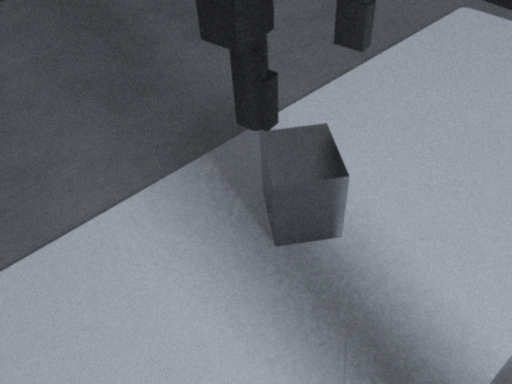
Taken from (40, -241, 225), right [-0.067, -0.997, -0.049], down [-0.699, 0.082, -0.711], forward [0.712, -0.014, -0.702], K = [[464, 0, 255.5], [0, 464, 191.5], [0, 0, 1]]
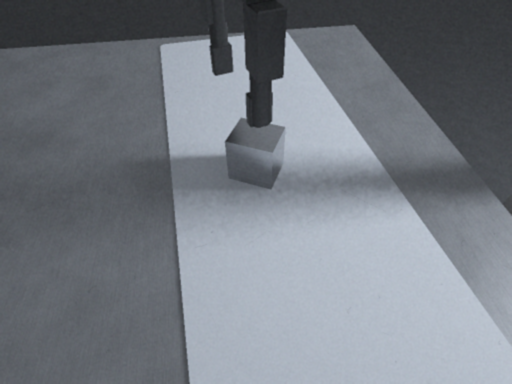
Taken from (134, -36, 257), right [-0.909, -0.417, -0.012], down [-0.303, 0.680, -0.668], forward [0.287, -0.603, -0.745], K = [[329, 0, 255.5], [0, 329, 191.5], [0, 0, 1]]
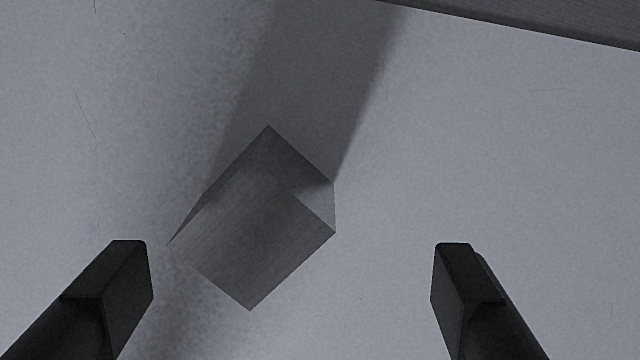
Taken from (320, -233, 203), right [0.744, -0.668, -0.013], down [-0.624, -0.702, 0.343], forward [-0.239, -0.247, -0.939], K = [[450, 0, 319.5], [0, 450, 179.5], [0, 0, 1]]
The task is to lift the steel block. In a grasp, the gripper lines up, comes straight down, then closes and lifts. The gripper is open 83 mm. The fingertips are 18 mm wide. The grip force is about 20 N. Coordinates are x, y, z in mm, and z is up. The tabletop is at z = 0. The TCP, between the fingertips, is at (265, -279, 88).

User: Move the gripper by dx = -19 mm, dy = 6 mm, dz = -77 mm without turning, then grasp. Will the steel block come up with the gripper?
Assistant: Yes
